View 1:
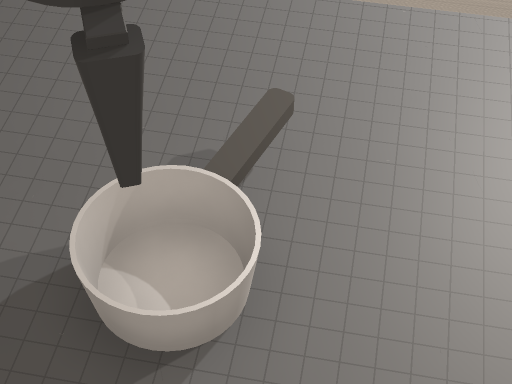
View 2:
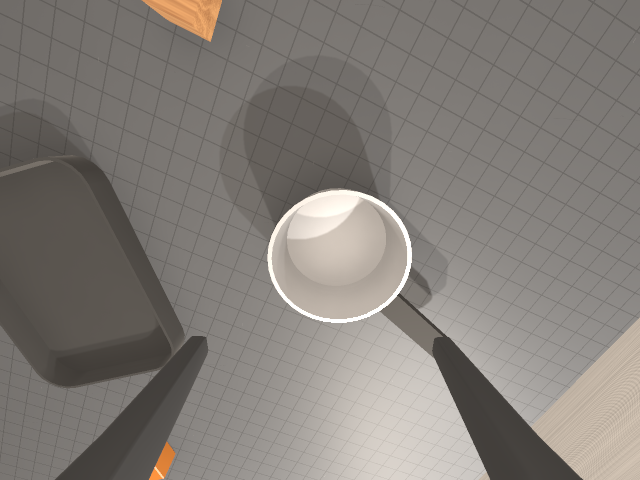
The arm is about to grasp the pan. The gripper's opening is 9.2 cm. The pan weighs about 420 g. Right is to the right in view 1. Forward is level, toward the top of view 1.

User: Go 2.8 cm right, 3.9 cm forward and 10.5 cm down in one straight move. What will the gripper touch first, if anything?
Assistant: Nothing
